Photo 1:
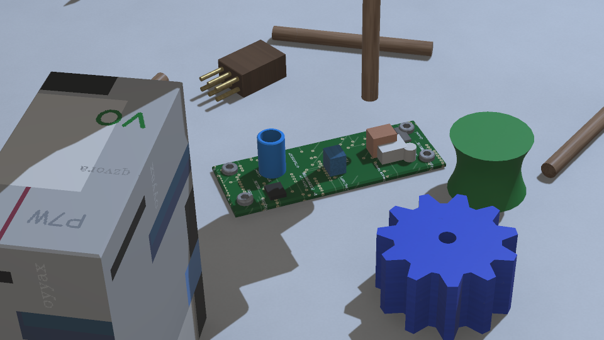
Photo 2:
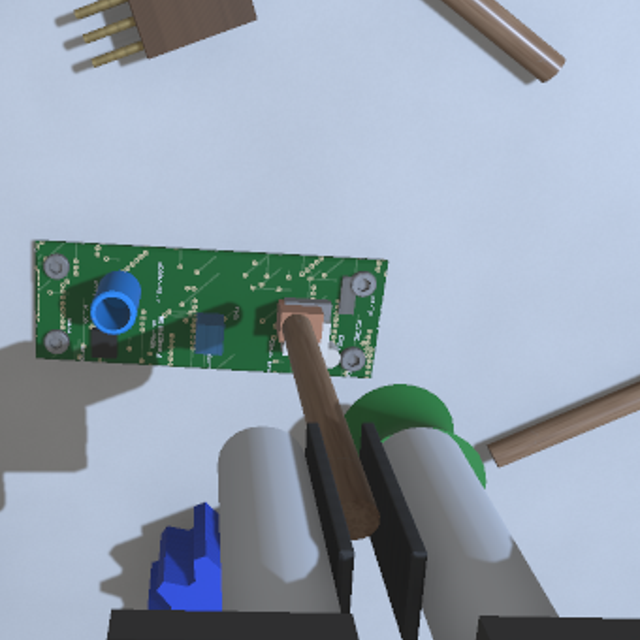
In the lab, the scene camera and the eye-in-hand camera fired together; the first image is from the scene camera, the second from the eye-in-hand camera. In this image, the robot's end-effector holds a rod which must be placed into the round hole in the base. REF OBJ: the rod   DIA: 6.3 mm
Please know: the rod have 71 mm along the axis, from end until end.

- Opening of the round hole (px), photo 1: (270, 136)
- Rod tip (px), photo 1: (369, 96)
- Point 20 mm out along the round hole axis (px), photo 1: (268, 90)
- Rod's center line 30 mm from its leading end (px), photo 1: (371, 27)
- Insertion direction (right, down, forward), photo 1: [0.02, 0.79, 0.61]
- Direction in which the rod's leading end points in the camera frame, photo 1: [0.02, 0.79, 0.61]
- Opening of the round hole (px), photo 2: (112, 313)
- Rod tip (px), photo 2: (296, 327)
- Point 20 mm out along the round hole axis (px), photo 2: (102, 348)
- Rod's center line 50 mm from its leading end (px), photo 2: (332, 443)
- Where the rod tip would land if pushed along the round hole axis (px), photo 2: (293, 317)
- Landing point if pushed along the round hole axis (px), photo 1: (369, 111)

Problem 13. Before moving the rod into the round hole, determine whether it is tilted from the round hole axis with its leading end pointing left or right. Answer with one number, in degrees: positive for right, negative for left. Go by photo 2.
0

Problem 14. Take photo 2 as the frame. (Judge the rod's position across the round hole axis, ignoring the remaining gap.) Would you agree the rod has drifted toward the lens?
No

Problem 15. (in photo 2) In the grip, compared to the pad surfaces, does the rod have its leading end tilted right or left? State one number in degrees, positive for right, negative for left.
0
